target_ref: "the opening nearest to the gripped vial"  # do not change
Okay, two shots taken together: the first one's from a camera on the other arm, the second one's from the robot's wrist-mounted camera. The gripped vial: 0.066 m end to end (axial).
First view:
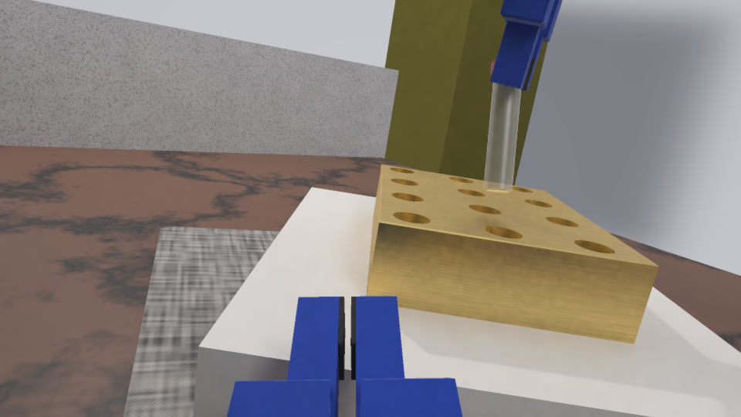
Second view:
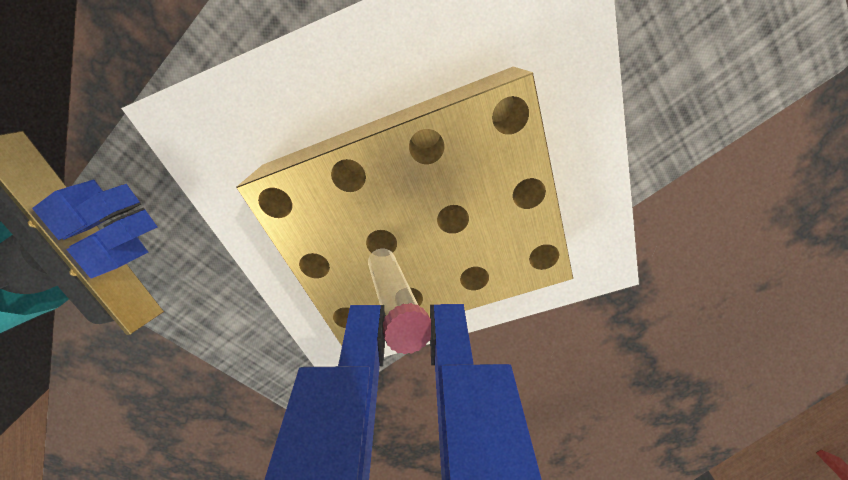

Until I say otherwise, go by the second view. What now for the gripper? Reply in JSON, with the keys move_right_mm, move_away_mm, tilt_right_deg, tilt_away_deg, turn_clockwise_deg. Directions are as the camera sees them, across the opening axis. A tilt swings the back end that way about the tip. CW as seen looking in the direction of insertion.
{"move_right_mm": -1.2, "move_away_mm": -4.0, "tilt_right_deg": -12, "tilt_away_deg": 11, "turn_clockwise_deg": 0}
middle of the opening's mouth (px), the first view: (484, 209)
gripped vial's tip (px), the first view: (497, 191)
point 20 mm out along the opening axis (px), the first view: (493, 171)
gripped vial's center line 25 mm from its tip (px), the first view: (501, 142)
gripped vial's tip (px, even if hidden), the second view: (381, 260)
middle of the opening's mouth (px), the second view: (381, 243)
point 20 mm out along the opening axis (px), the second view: (378, 263)
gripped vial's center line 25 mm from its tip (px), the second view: (389, 281)
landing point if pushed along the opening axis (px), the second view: (382, 250)
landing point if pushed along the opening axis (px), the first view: (492, 211)
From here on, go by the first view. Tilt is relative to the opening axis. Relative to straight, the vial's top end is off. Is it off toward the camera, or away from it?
away
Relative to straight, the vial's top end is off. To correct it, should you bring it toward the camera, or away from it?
toward
